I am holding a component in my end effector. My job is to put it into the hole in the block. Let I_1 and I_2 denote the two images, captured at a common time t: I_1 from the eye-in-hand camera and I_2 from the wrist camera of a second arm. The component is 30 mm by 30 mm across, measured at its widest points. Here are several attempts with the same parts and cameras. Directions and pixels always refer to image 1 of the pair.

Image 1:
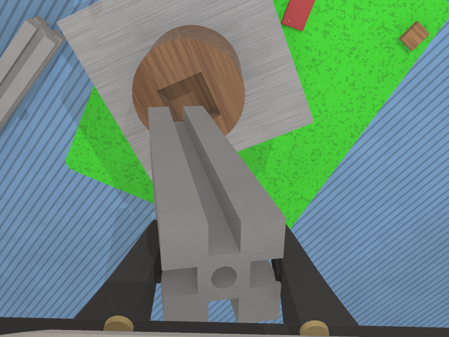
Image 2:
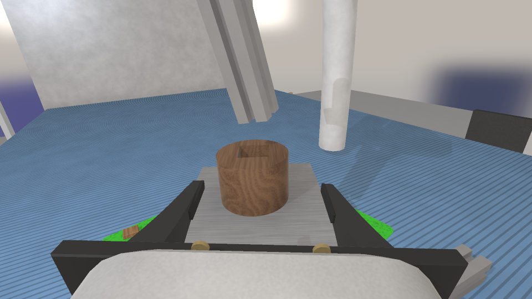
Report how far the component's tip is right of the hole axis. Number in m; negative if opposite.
-0.004
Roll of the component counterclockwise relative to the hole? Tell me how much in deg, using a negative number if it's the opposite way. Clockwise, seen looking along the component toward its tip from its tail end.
-25
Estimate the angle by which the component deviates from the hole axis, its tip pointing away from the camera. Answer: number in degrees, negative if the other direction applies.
+11

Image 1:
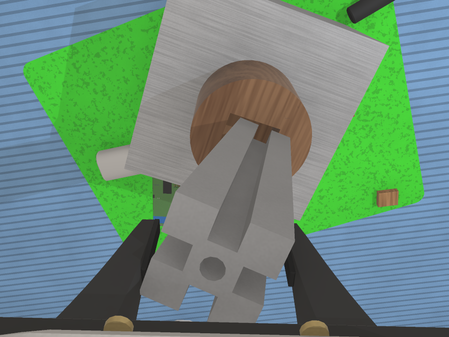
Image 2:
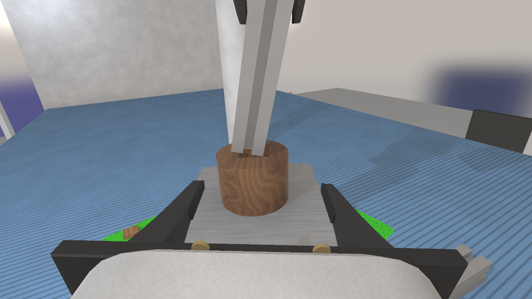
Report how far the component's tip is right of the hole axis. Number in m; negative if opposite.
+0.005
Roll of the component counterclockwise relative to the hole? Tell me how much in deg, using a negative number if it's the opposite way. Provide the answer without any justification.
-1
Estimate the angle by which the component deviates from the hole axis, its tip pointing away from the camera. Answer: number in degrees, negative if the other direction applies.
+13

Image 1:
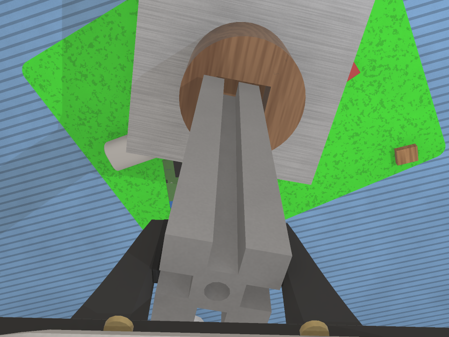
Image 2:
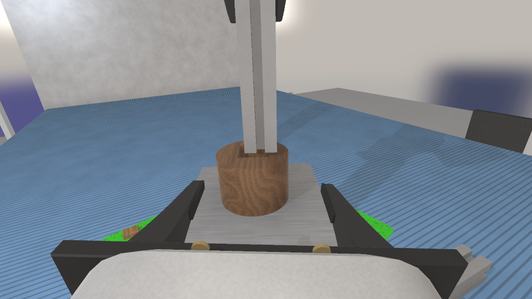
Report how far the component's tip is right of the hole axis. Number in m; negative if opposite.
-0.007
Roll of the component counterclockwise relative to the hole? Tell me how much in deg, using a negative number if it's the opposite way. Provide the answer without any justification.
-1
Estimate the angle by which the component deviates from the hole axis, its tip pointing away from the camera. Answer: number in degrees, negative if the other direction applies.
0

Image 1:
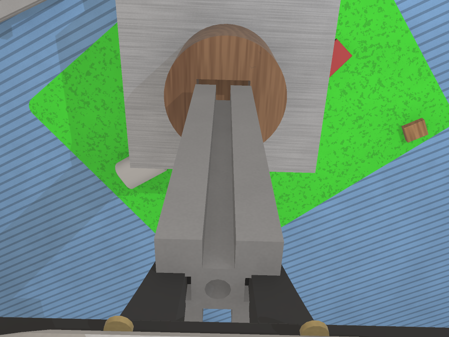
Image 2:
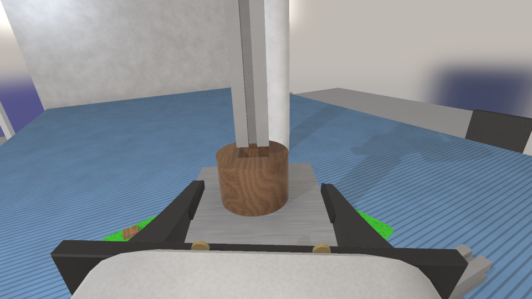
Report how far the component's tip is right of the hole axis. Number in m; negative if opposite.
0.000
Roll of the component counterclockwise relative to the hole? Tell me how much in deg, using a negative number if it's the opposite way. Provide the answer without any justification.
0
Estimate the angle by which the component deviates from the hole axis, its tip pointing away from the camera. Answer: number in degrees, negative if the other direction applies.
0

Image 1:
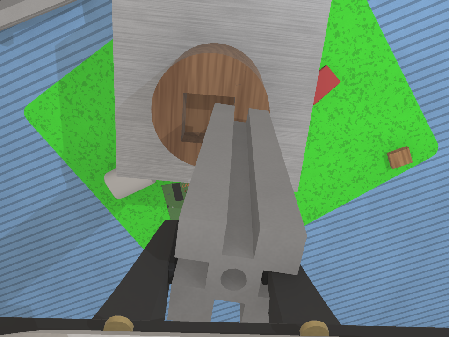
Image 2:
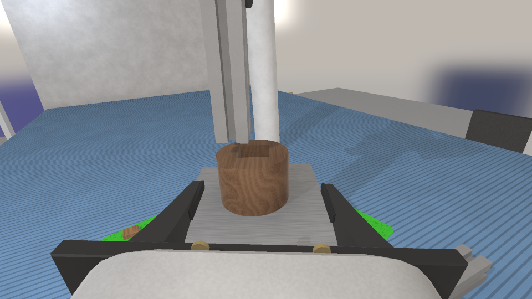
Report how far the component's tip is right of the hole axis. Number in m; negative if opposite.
+0.018
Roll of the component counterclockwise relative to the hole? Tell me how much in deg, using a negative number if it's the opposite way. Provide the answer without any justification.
-3
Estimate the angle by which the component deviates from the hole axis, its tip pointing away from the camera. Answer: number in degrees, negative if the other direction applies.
+3
